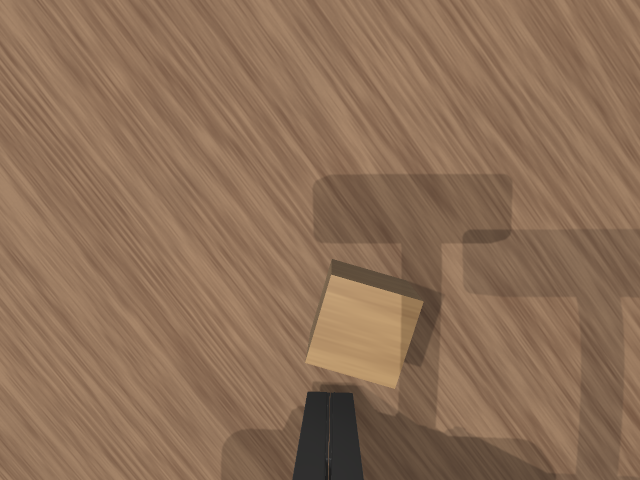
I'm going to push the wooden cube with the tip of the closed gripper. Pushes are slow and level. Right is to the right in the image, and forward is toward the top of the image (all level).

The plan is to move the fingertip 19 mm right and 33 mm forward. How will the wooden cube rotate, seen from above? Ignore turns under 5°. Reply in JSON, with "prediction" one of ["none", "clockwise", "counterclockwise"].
{"prediction": "counterclockwise"}
